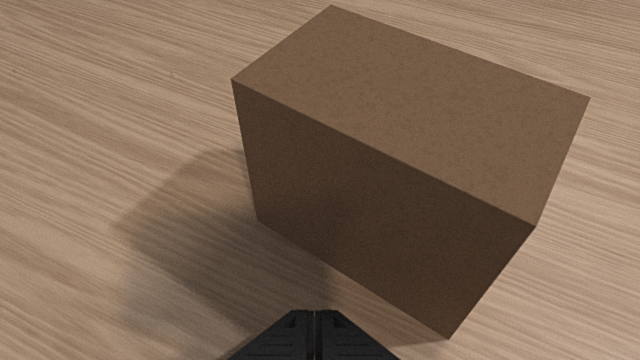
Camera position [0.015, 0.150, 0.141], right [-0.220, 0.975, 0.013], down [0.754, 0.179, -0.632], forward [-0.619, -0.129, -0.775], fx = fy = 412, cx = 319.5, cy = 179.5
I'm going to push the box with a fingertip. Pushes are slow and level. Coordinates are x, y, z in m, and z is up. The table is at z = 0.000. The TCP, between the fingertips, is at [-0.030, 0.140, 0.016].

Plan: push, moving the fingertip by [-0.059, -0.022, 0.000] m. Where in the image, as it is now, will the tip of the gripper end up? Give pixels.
[293, 165]

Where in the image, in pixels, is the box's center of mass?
[389, 171]

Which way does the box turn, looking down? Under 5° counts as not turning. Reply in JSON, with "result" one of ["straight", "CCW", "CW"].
{"result": "CW"}

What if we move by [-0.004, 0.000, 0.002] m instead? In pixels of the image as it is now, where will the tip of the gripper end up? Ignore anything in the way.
[317, 303]

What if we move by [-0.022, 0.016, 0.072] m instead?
[420, 99]
